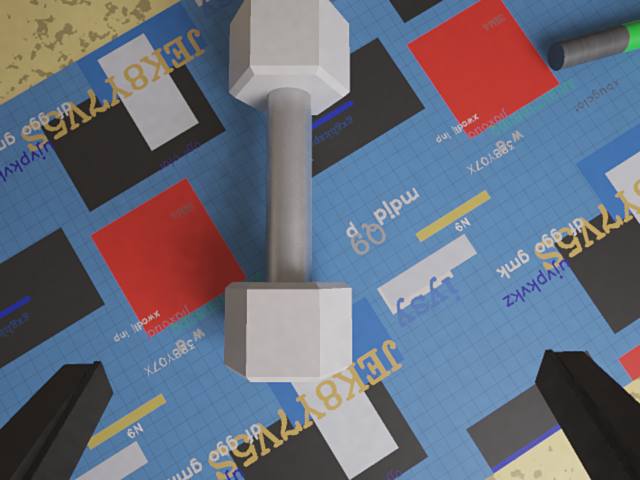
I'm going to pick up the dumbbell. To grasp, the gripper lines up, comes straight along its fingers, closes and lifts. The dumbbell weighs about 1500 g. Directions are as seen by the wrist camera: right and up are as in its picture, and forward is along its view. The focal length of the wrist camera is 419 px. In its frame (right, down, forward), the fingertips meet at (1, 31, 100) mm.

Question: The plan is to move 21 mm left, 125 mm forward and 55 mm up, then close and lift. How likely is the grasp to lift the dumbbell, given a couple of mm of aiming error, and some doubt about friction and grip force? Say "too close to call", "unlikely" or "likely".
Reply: too close to call

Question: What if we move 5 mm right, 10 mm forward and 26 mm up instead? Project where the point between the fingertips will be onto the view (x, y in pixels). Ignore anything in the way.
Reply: (342, 259)

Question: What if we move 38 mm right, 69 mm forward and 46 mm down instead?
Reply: (415, 430)

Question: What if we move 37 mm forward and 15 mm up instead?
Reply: (322, 289)
